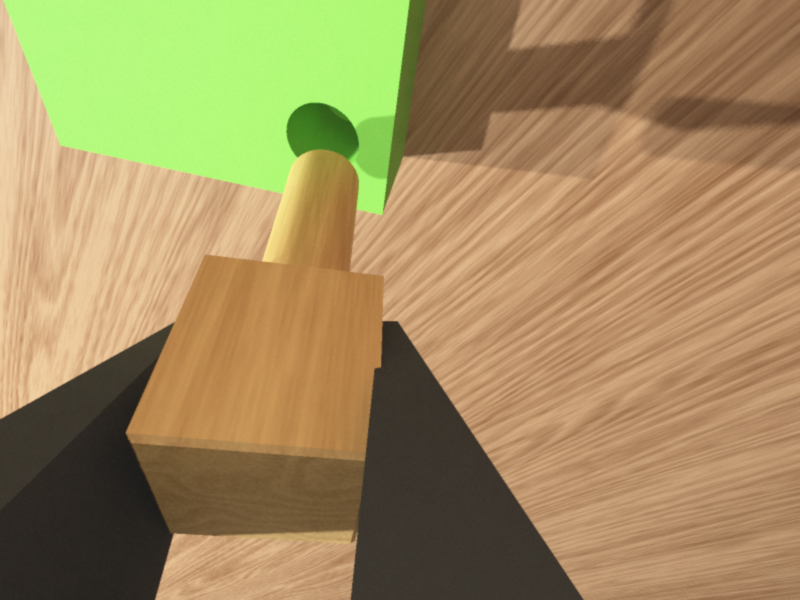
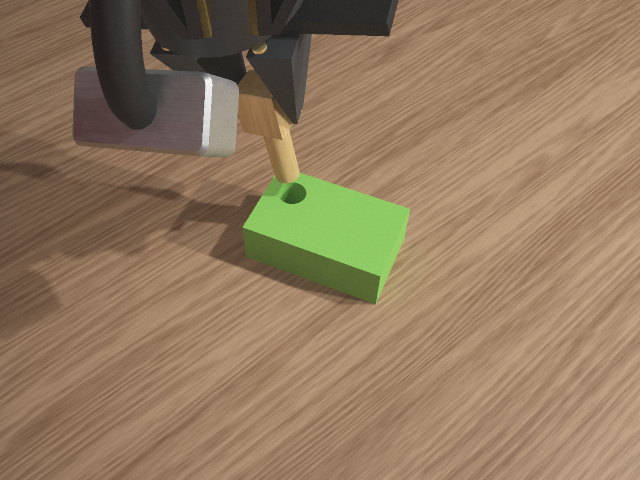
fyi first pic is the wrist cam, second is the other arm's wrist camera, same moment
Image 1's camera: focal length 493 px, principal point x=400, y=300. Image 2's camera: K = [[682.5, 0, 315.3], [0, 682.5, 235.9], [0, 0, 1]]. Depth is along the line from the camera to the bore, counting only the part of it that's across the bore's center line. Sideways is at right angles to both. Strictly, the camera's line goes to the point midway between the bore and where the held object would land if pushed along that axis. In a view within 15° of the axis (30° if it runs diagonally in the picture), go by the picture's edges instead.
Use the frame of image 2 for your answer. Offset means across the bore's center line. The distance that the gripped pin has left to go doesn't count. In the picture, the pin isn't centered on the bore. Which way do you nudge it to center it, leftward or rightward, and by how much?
Rightward, 2.1 mm
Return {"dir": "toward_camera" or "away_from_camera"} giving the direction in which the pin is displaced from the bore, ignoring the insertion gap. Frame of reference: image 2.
{"dir": "away_from_camera"}
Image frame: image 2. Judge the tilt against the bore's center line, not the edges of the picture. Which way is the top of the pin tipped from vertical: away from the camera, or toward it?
away
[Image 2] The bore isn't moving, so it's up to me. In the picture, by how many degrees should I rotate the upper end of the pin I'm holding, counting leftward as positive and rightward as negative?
-10°
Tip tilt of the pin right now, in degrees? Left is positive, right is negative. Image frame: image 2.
-10°
